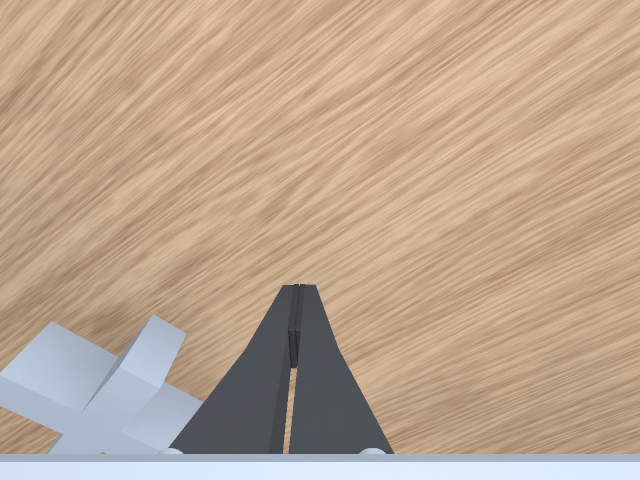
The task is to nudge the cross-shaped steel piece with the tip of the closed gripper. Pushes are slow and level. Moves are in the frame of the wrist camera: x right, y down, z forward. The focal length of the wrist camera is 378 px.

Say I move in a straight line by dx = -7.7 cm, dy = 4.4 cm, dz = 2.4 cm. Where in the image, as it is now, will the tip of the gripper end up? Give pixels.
(120, 398)

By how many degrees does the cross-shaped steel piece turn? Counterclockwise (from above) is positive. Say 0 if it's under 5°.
24
